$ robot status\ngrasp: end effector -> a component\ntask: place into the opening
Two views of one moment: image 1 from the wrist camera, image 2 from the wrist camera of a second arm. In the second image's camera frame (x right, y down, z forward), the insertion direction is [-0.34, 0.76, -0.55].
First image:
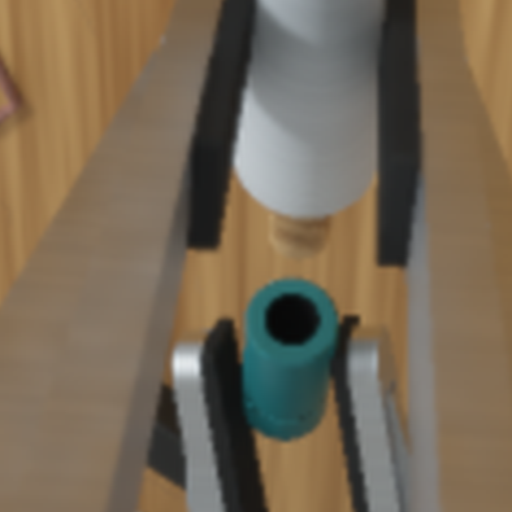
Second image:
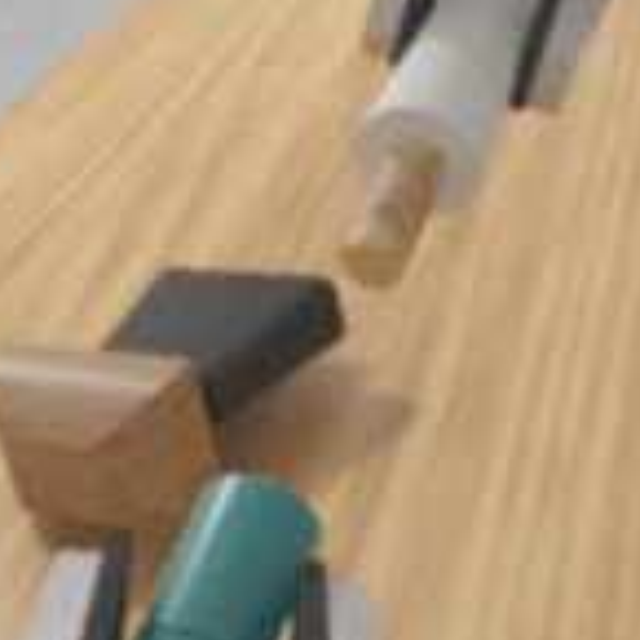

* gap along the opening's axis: 28.8 mm
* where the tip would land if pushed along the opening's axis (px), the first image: (288, 350)
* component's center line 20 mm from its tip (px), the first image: (308, 129)
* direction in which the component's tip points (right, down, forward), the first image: [-0.08, 0.65, 0.75]
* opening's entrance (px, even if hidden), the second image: (264, 514)
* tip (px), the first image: (299, 232)
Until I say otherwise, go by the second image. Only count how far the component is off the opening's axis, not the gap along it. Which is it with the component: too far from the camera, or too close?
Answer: Too close to the camera, 4.0 mm.
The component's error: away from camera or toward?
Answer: Toward the camera.
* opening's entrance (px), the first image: (292, 319)
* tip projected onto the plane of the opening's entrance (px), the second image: (268, 488)
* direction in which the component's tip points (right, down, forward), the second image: [-0.34, 0.76, -0.55]
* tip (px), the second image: (370, 266)
